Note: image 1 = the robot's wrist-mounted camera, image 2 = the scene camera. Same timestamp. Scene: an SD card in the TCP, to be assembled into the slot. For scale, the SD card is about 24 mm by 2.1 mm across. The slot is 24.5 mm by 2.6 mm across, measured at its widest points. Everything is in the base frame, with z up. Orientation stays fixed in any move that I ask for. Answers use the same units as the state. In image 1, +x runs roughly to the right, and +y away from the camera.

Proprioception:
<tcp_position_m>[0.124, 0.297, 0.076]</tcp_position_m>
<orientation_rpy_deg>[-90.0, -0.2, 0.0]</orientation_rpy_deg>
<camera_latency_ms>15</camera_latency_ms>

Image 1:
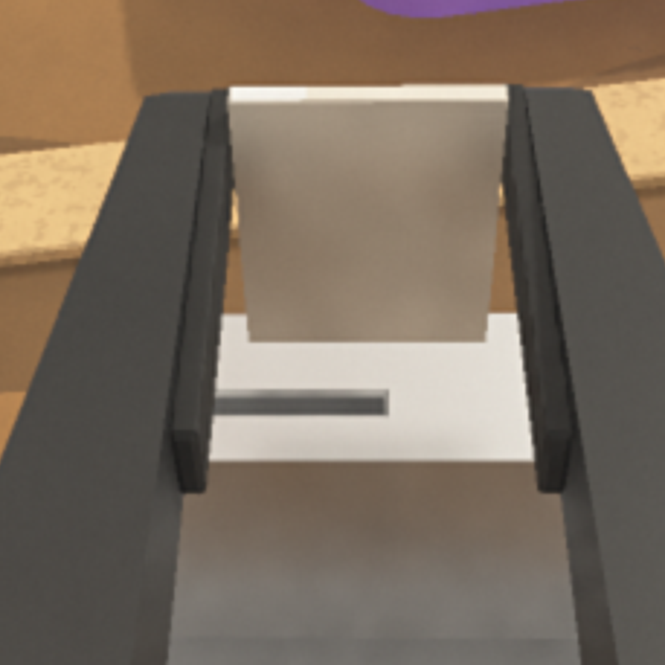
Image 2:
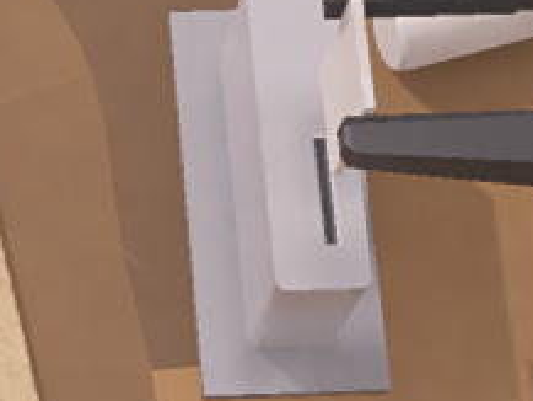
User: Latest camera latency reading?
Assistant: 15 ms
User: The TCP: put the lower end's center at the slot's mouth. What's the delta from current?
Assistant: [-0.010, 0.000, -0.011]
